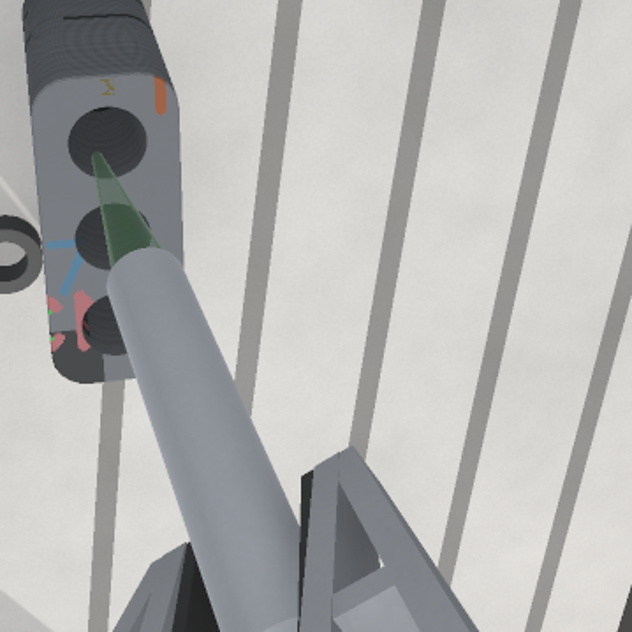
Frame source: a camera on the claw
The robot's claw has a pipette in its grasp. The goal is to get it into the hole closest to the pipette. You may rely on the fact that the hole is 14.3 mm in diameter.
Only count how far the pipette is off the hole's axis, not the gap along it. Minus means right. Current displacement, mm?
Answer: 2.4 mm

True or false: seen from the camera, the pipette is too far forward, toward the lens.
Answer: True

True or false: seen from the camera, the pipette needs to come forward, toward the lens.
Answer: False

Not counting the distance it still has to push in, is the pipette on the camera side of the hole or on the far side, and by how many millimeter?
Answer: On the camera side, 1.3 mm.

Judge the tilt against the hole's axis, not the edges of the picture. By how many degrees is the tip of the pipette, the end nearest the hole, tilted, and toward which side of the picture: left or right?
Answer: 5° to the left
